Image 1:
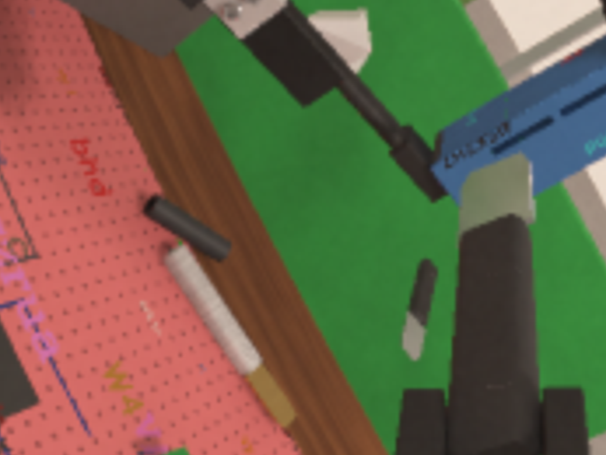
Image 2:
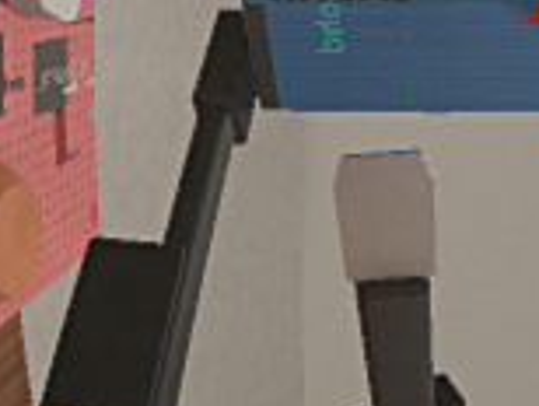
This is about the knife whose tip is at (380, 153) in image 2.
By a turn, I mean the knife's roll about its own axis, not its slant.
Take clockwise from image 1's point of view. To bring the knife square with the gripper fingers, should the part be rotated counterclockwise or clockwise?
Clockwise
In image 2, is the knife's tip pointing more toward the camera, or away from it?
Toward
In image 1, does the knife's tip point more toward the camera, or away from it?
Away
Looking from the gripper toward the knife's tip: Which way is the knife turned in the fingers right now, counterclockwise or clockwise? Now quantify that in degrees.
Counterclockwise, 23°
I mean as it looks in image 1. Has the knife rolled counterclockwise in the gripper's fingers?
Yes
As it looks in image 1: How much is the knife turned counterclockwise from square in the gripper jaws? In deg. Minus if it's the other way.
+23
